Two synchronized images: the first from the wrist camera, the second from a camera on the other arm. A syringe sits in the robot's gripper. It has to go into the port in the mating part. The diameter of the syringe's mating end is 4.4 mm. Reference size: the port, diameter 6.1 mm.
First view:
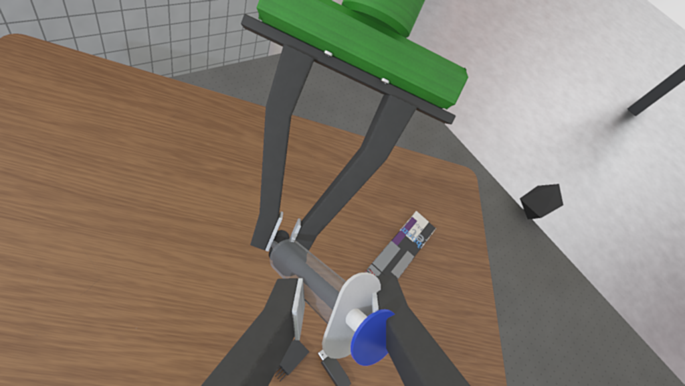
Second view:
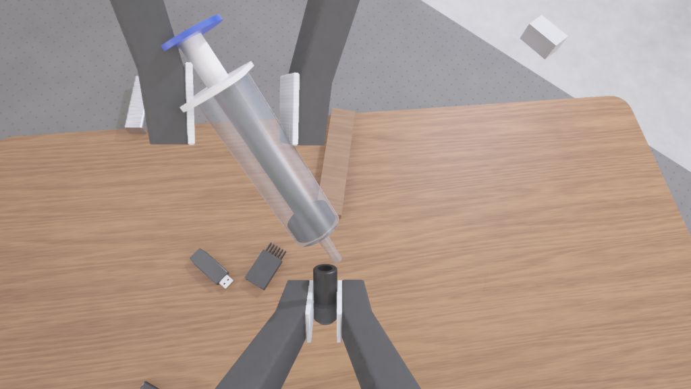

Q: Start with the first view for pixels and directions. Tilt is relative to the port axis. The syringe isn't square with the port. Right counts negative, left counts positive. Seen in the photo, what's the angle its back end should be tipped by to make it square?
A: 30°

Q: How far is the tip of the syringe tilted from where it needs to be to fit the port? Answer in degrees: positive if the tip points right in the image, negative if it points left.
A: -30°

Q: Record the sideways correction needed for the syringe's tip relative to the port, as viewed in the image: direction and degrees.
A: Right, 30°

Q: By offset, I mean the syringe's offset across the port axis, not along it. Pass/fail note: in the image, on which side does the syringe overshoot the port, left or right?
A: Left

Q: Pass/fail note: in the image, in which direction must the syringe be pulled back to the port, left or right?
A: Right

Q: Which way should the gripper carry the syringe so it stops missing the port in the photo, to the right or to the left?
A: It should carry it to the right.

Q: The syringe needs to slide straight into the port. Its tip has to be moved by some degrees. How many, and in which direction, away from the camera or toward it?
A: 12 degrees, toward the camera.

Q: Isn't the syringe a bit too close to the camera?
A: Yes
